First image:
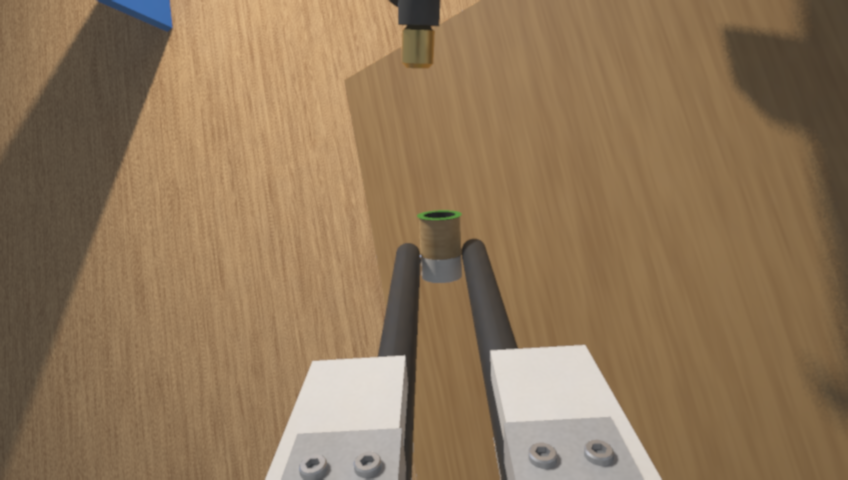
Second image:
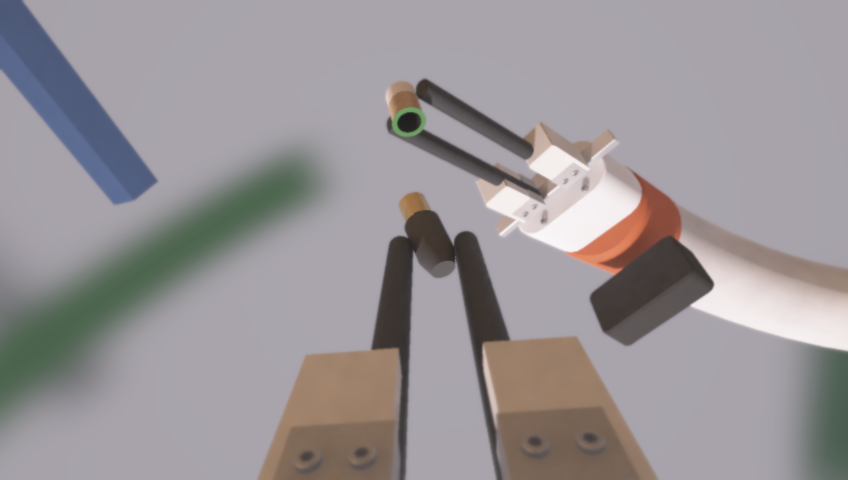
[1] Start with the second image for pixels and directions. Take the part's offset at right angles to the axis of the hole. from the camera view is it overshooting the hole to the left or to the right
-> to the left
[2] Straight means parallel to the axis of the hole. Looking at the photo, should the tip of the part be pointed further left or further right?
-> It should be pointed further right.
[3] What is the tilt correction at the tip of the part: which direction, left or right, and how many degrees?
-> Right, 7.5°
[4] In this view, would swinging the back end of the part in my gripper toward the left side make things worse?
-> No
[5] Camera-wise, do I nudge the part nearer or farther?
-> farther
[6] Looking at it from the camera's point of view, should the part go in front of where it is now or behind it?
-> behind
